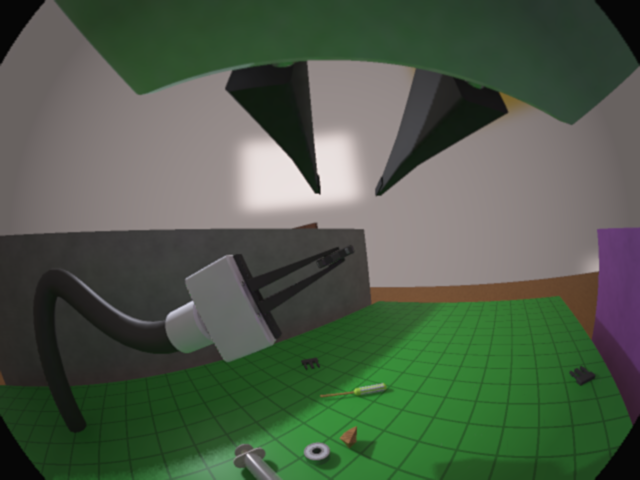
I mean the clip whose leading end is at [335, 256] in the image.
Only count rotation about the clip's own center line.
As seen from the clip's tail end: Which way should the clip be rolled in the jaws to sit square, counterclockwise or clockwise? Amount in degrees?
2.1° clockwise
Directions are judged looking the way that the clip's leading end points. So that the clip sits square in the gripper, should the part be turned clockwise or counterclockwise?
Clockwise
